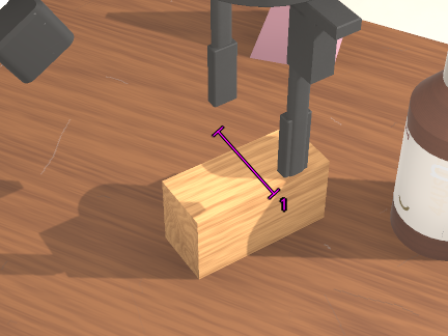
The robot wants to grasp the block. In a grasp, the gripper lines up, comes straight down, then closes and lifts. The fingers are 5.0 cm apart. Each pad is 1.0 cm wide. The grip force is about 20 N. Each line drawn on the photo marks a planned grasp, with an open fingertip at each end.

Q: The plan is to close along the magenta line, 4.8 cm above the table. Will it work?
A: No
